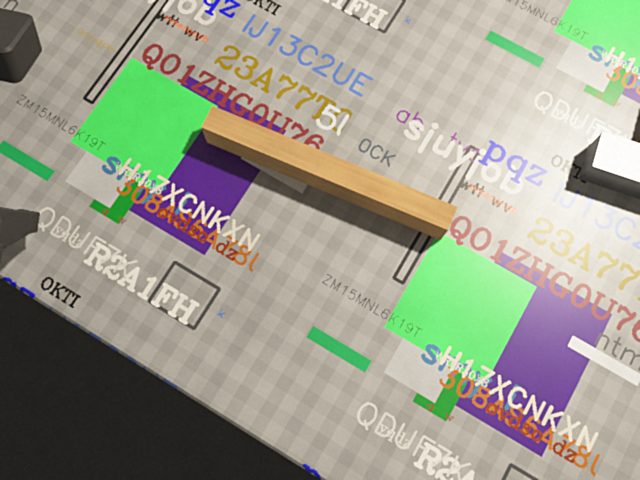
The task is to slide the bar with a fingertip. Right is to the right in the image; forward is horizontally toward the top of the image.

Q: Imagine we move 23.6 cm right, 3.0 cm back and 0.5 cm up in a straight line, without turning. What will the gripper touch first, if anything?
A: Nothing
